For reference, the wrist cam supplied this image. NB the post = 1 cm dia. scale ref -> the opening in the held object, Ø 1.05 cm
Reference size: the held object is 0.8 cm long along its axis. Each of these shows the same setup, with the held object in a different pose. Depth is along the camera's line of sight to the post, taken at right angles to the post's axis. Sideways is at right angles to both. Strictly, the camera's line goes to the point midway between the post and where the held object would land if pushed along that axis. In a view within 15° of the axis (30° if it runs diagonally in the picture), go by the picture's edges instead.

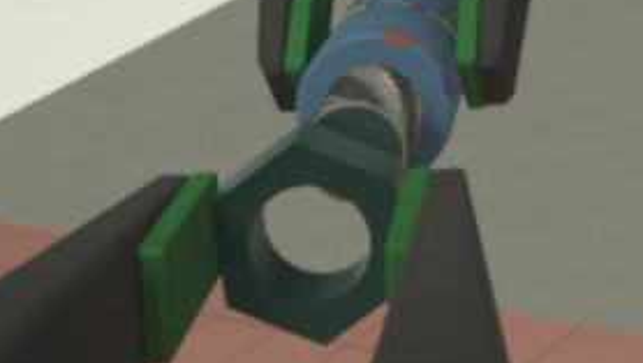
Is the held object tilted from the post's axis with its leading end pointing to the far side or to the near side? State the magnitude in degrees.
far side, 1°
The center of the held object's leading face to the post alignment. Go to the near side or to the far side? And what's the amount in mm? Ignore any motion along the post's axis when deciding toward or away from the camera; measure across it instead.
near side, 6.4 mm
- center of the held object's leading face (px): (321, 217)
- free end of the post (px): (354, 154)
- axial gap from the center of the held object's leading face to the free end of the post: 0.9 mm

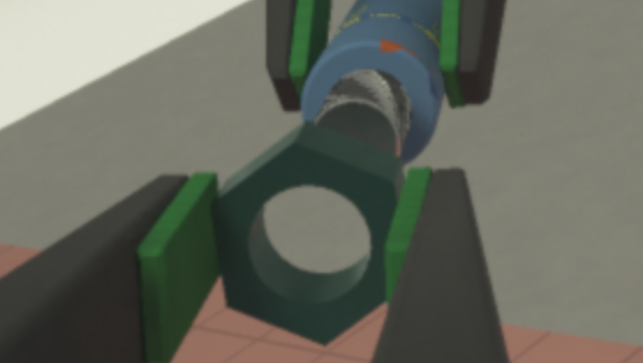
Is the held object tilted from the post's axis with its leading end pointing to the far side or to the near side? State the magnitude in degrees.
0°
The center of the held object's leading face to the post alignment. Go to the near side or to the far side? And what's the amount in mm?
0.0 mm
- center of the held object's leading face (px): (321, 217)
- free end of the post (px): (354, 143)
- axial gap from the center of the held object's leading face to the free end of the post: 27.5 mm

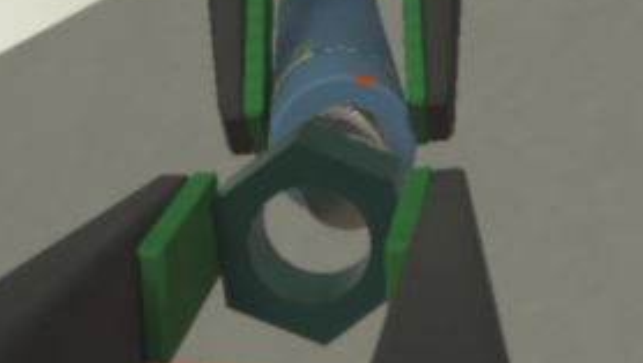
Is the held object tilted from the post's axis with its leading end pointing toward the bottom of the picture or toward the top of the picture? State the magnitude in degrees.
up, 1°
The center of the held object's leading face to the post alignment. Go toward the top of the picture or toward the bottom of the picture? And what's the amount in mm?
down, 0.3 mm
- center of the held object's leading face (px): (321, 217)
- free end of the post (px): (347, 184)
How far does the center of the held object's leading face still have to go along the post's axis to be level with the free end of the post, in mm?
Hard to tell when looking along the axis: about 6 to 25 mm. A side view would help.

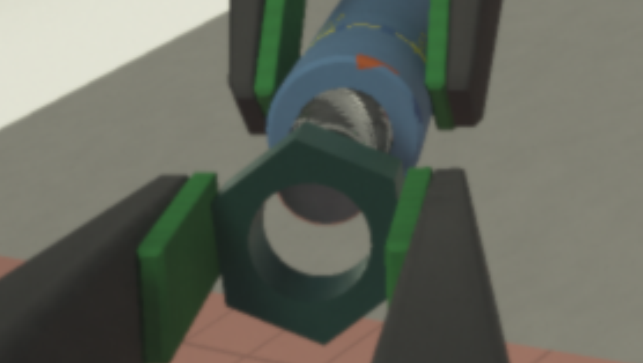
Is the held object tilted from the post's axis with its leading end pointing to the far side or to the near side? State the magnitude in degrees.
far side, 2°
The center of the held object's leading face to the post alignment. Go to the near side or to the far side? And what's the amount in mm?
near side, 3.4 mm
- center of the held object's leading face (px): (321, 219)
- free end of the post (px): (324, 176)
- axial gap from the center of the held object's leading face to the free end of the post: 1.6 mm

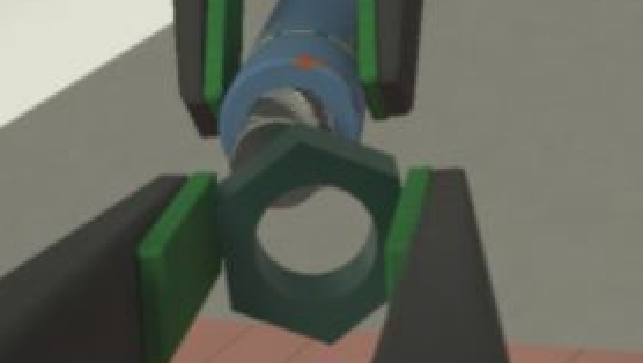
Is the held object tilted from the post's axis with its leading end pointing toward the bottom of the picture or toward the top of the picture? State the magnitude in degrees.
0°
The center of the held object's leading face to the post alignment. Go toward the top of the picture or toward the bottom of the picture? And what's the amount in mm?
down, 0.4 mm
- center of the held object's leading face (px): (313, 218)
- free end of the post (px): (277, 164)
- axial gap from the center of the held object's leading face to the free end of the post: 21.1 mm

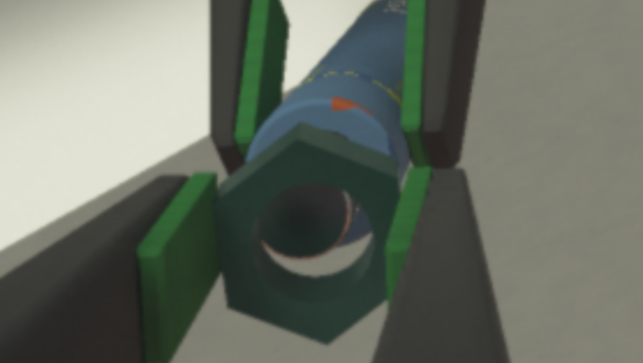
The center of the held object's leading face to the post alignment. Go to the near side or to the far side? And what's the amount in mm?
far side, 1.5 mm
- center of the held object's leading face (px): (316, 219)
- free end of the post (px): (299, 211)
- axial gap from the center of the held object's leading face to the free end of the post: 4.9 mm

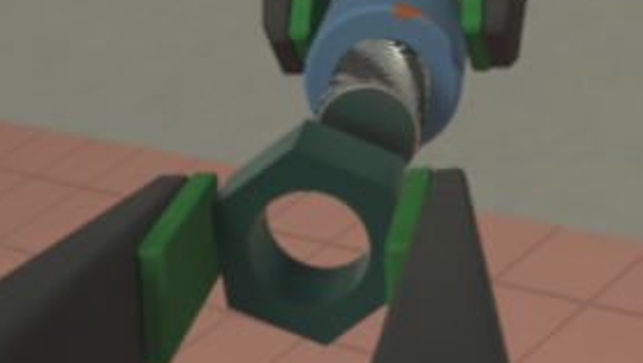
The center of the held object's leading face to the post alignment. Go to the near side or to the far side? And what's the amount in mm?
near side, 7.7 mm
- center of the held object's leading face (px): (324, 213)
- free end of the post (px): (366, 134)
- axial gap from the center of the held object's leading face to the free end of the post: 2.0 mm
